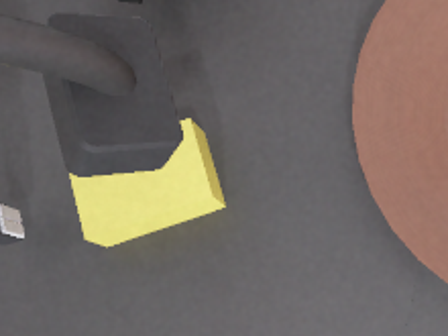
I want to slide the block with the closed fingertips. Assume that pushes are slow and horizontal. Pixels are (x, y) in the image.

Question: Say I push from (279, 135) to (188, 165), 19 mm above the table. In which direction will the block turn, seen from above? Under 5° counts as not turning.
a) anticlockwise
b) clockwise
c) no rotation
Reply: c
